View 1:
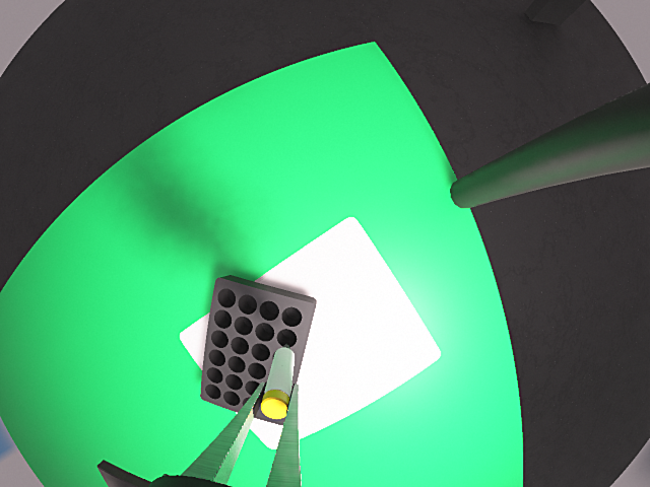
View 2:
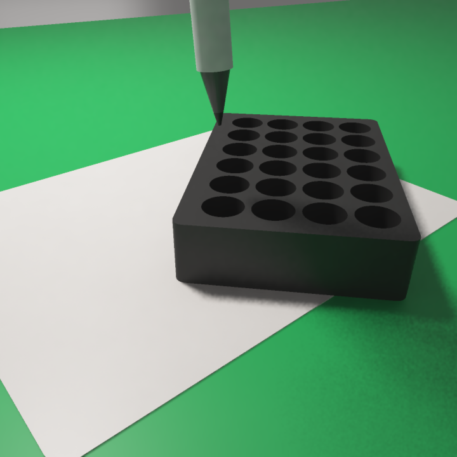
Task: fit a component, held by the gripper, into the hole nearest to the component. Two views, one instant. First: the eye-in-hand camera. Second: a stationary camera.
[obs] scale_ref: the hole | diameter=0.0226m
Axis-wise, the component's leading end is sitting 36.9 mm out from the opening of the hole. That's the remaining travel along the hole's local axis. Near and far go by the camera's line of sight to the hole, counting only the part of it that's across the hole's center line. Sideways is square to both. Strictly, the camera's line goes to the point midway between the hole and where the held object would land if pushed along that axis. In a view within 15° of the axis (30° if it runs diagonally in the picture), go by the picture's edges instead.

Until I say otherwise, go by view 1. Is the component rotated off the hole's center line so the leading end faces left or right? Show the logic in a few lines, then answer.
Leading end at (287, 344)
50 mm back along its center line: (282, 368)
If it were straight, that would be at (277, 365)
The difference has a component of 5.5 px right
At about 1.25 px/mm, that's 5.5 / 1.25 = 4.4 mm
Its tail end leans asin(4.4 / 50) = 5° that way, so its leading end points left
So: left
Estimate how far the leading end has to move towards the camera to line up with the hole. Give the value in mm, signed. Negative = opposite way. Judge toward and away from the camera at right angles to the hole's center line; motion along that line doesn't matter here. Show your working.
View 1: leading end at (287, 344), hole at (286, 338)
View 2: leading end at (219, 125), hole at (229, 184)
Let g be the gap along the axis, d the offset away from view 1's camera, and s the offset to the right in view 1
s ≈ 2.8 mm
In view 1 it looks 5.2 mm out along the axis: 0.36 g + 0.93 d - 0.01 s = 5.2
In view 2 it looks 29.9 mm out along the axis: 0.9 g + 0.42 d + 0.14 s = 29.9
Solving: g = 36.8 mm, d = -8.6 mm
So: -8.6
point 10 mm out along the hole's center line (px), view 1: (285, 341)
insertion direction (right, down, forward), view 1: [0.00, 0.00, 1.00]
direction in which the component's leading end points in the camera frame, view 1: [-0.07, -0.06, 1.00]
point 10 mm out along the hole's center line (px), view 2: (229, 167)
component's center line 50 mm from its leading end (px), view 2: (210, 18)
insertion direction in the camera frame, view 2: [0.00, 0.85, 0.53]
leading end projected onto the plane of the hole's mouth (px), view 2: (219, 190)
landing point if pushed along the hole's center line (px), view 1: (292, 333)
